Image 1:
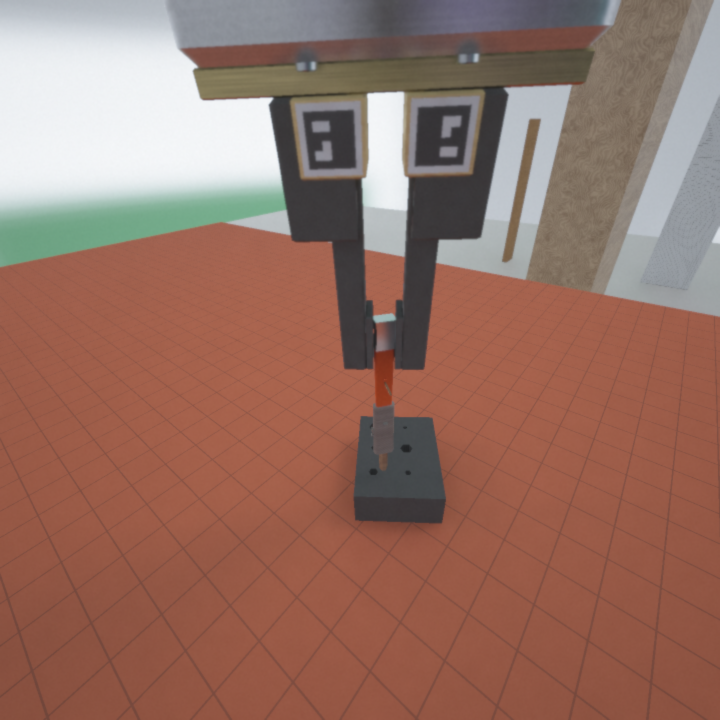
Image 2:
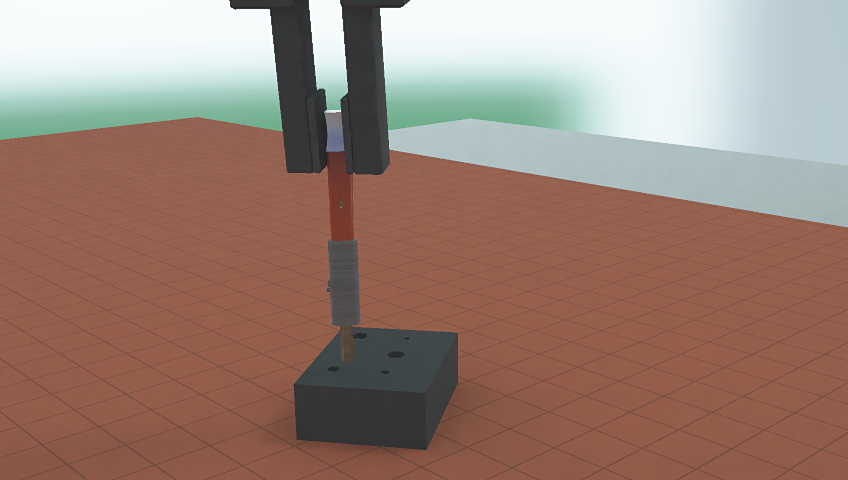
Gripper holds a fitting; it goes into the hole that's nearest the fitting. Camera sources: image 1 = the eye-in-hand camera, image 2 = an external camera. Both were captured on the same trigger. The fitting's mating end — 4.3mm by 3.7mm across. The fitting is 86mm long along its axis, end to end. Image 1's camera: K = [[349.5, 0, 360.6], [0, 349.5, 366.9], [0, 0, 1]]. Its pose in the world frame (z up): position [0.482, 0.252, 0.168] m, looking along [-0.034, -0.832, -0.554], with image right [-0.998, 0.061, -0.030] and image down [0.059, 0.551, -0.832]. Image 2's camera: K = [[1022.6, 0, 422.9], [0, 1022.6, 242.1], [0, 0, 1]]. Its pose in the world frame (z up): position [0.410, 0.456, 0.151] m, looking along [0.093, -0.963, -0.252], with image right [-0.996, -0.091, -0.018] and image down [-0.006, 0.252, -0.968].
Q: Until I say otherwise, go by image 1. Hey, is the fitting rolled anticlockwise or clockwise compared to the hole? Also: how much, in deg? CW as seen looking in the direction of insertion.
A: Can't tell exactly from this view: somewhere between 12° anticlockwise and 48° anticlockwise. A closer look or another angle would help.
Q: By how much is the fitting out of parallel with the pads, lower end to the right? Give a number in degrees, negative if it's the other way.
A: 0
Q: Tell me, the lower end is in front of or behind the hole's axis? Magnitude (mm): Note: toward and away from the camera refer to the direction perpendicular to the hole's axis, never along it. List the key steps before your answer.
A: Image 1: lower end at (383, 468), hole at (373, 471)
Image 2: lower end at (347, 361), hole at (333, 368)
Let g be the gap along the axis, d the offset away from image 1's camera, and s the offset to the right in image 1
s ≈ 5.2 mm
In image 1 it looks 1.5 mm out along the axis: 0.64 g + 0.77 d - 0.02 s = 1.5
In image 2 it looks 2.4 mm out along the axis: 0.93 g + 0.35 d - 0.1 s = 2.4
Solving: g = 3.4 mm, d = -0.8 mm
=> In front, 0.8 mm
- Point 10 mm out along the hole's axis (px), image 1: (373, 458)
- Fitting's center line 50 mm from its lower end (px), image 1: (383, 392)
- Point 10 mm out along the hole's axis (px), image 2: (332, 341)
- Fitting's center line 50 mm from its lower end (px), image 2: (341, 219)
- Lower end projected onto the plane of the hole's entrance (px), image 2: (347, 370)
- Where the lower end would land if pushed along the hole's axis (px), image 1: (383, 473)
